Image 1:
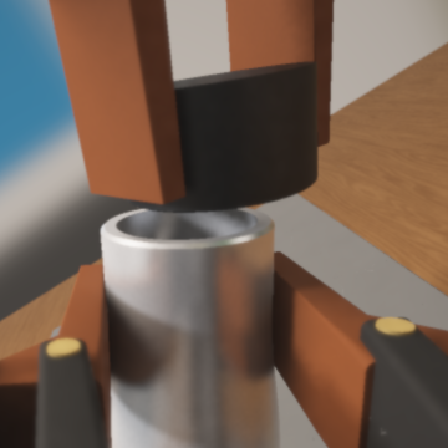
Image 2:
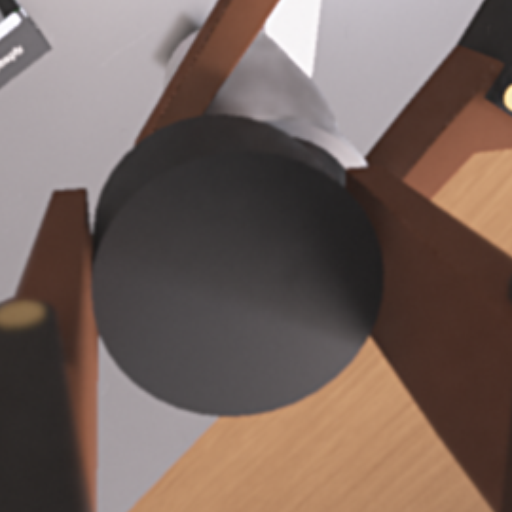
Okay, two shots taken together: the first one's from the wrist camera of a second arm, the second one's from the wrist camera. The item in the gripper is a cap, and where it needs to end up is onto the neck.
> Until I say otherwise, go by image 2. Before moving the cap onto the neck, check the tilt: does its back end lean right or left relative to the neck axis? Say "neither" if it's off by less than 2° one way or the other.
right
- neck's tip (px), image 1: [185, 221]
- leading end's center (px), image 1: [217, 185]
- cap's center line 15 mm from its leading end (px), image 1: [211, 111]
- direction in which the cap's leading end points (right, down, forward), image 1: [0.16, 0.92, 0.35]
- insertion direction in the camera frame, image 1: [0.08, 0.95, 0.30]
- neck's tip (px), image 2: [271, 218]
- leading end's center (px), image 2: [214, 232]
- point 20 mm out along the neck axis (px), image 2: [288, 268]
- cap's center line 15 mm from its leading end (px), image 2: [229, 272]
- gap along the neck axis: 5.7 mm
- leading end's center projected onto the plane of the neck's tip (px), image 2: [212, 219]
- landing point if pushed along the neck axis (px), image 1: [217, 212]

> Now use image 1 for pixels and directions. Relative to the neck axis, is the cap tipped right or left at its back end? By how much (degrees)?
left, 4.0°

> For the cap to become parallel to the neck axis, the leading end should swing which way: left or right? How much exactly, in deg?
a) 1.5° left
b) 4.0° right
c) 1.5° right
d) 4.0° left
d
